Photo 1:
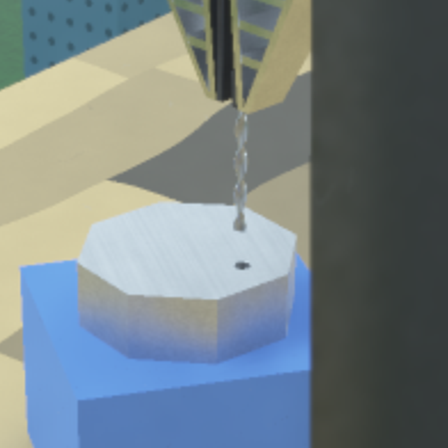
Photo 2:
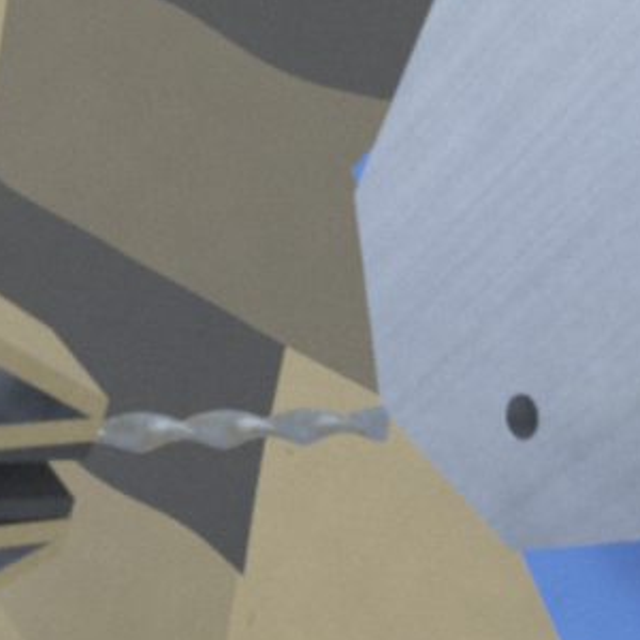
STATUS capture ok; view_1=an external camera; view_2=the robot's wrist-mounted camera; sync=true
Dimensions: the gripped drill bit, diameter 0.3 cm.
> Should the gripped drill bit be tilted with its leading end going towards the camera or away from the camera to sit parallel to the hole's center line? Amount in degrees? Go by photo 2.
0°
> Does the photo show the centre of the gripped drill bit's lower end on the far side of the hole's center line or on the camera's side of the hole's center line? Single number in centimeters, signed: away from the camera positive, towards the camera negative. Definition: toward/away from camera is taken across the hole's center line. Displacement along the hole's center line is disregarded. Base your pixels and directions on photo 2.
0.41
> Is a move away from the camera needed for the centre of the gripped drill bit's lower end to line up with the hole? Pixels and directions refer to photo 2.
No
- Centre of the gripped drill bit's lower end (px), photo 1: [239, 230]
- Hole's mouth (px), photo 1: [242, 265]
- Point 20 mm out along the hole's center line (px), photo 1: [244, 183]
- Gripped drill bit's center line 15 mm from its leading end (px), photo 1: [240, 166]
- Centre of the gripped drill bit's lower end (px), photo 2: [383, 424]
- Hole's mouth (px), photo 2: [520, 417]
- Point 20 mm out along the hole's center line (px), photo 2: [320, 424]
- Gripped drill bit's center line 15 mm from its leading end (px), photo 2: [228, 429]
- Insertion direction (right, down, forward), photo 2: [0.91, -0.01, 0.41]
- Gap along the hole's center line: 1.06 cm
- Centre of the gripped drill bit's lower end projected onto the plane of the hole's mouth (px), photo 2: [485, 420]
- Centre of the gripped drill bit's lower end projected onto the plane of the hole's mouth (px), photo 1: [238, 273]
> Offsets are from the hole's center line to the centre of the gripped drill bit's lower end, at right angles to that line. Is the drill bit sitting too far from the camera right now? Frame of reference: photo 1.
No
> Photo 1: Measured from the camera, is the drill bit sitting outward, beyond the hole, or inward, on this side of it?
Inward
